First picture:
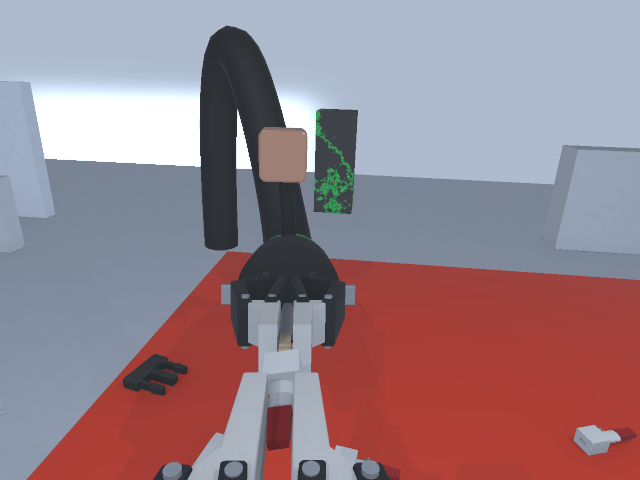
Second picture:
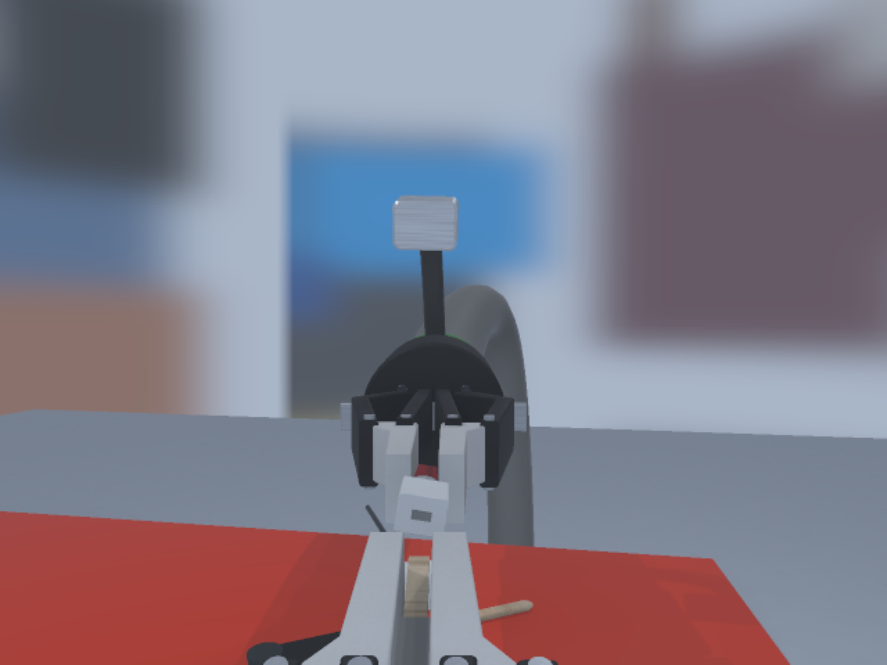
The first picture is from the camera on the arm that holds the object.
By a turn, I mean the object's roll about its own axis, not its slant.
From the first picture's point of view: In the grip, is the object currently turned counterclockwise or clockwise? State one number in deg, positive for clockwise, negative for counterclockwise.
-9
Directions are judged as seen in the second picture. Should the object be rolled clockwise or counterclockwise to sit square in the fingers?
counterclockwise
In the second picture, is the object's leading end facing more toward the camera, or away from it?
toward
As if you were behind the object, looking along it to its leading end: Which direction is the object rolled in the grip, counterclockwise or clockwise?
counterclockwise
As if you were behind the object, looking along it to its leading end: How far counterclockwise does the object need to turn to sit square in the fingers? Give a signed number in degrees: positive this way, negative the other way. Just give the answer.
-9
